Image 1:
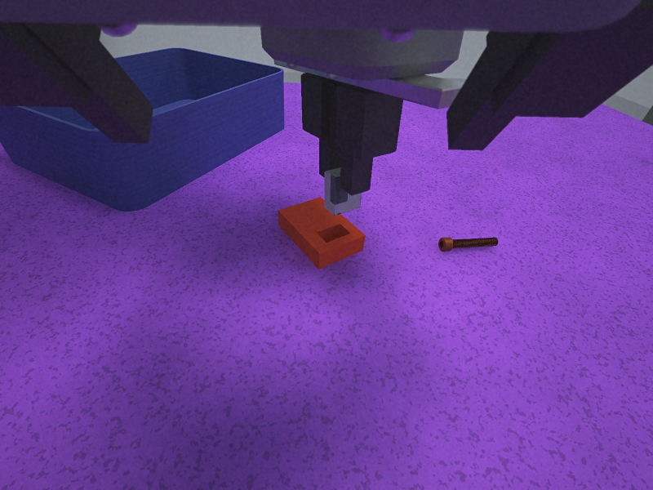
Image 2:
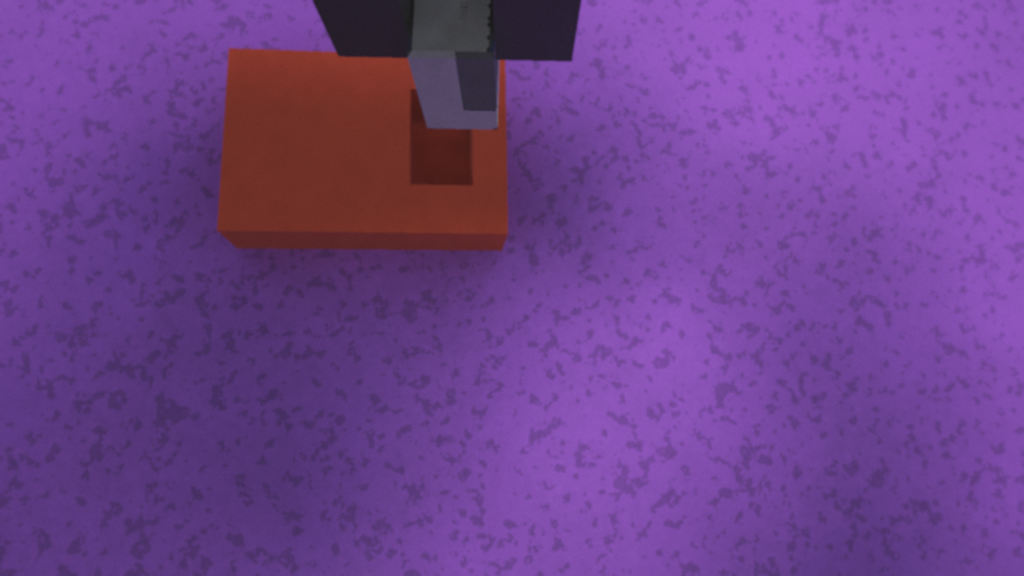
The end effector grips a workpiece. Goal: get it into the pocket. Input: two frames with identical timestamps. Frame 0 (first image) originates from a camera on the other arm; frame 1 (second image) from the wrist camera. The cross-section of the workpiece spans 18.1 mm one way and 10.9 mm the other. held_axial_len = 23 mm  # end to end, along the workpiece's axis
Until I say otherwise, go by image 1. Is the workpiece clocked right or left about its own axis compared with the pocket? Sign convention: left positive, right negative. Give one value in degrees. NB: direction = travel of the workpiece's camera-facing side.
2
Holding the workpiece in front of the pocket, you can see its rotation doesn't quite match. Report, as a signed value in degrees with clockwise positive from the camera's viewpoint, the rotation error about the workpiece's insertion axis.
+2 degrees
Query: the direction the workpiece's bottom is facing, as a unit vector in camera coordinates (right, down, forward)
[-0.01, 0.81, 0.59]
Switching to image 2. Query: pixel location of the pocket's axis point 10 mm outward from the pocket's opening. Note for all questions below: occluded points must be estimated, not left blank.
x=441, y=113
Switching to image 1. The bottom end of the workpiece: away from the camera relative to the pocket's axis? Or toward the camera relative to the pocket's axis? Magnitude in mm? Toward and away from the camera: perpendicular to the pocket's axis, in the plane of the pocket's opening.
1.7 mm toward
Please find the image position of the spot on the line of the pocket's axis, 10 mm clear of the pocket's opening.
x=334, y=220
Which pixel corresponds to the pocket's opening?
x=333, y=232
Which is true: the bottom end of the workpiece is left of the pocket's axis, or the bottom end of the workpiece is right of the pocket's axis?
right
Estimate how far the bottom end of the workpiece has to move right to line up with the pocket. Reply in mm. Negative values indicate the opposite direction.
-3.6
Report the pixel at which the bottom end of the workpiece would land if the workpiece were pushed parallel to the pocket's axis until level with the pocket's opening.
x=339, y=235
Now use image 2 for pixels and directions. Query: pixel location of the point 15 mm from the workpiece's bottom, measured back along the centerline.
x=457, y=25
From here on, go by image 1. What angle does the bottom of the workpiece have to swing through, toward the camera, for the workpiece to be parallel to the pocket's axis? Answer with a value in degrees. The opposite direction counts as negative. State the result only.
-5
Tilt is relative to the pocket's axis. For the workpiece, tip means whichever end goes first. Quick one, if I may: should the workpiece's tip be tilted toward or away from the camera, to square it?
Away
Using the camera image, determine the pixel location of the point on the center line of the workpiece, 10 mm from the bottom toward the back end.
x=342, y=192
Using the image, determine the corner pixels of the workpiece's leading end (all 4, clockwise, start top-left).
x=325, y=208, x=349, y=201, x=358, y=208, x=334, y=215
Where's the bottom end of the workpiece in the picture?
x=342, y=208
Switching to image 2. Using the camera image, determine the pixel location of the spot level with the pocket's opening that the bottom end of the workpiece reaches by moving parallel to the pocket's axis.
x=460, y=128
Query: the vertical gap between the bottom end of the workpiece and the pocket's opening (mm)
20.2
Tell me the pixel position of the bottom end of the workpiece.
x=464, y=77
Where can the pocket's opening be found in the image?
x=441, y=136
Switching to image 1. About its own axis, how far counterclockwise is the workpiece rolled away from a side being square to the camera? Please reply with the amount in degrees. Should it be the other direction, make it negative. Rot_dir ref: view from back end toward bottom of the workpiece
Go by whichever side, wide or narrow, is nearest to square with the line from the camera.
36
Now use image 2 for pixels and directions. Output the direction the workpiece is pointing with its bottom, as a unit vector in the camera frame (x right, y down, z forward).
[0.00, 0.19, 0.98]
